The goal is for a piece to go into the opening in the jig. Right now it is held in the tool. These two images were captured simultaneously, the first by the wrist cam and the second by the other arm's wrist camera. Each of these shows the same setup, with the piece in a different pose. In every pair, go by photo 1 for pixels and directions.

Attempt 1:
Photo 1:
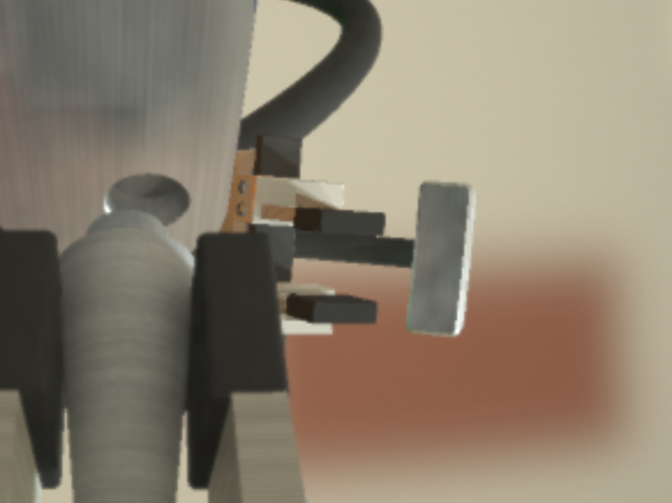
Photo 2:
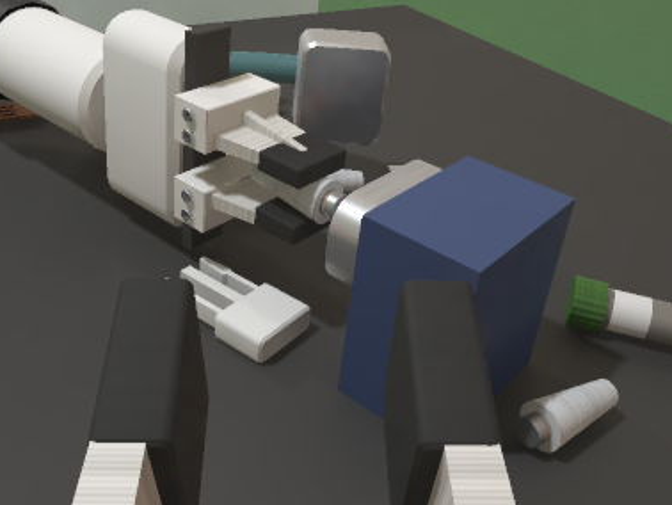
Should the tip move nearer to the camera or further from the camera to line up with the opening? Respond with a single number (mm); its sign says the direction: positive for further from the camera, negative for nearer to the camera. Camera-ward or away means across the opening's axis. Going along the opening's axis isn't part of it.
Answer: 5.4
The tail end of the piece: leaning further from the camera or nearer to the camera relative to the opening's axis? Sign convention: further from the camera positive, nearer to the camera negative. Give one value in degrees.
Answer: 0.0
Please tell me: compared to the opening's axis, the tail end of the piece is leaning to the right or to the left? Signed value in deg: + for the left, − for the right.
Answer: 0.0
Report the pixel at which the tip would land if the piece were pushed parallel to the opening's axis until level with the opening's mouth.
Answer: (127, 175)
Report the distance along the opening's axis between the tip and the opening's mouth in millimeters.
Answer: 9.5 mm

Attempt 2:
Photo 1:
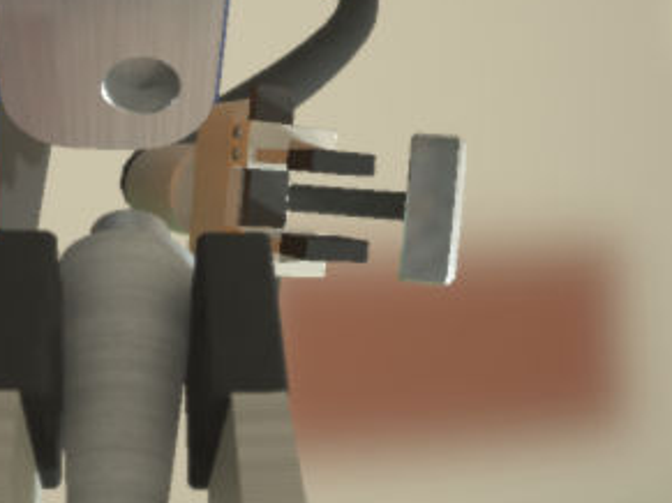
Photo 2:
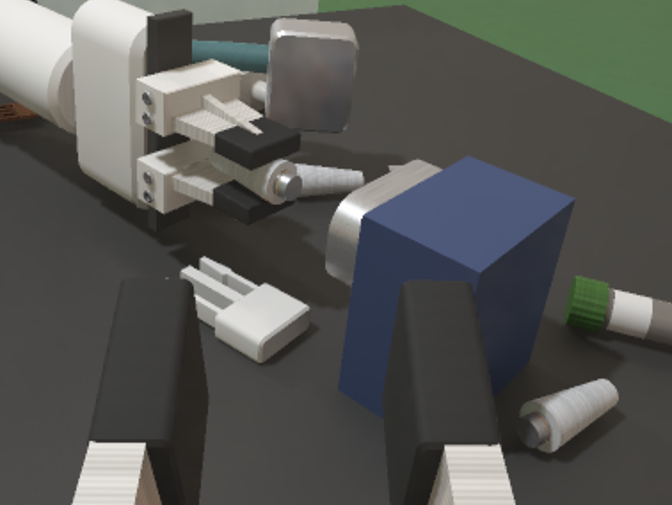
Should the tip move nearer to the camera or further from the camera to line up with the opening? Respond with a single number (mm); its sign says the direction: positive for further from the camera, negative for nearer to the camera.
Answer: 1.9
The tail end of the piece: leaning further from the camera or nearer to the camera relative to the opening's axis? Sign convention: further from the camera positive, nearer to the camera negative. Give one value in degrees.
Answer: 0.1
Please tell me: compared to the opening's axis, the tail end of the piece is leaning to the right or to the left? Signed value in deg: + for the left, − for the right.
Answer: 1.9
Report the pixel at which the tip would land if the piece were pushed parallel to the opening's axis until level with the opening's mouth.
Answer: (131, 76)
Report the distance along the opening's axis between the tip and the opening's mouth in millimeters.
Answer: 27.8 mm

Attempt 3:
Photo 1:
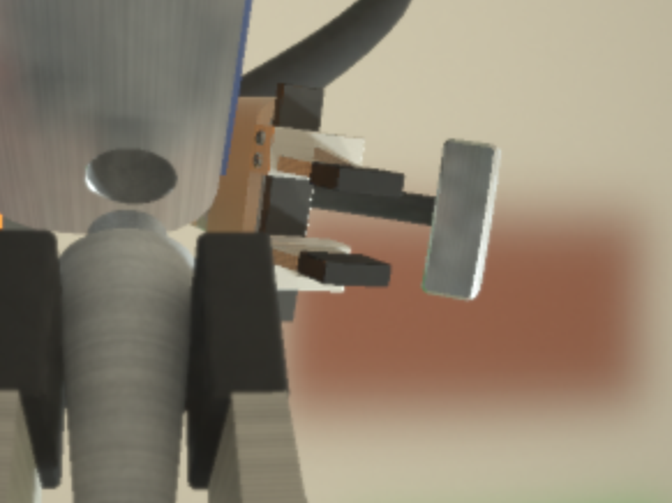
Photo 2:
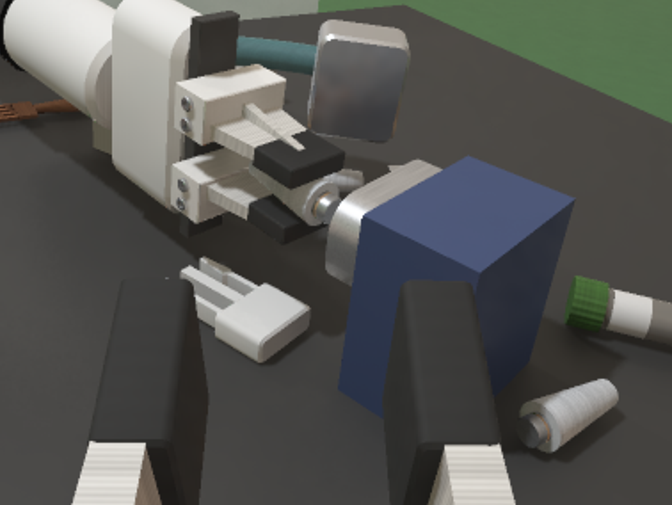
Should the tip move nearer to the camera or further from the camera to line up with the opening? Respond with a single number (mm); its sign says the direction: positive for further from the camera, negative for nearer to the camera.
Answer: -2.0
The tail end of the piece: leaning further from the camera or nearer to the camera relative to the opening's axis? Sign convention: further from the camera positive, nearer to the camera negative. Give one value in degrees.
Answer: -5.1
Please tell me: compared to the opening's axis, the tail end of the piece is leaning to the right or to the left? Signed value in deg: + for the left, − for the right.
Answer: -2.9
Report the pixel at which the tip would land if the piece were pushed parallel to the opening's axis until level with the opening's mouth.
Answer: (130, 187)
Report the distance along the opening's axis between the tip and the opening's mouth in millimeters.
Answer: 7.0 mm
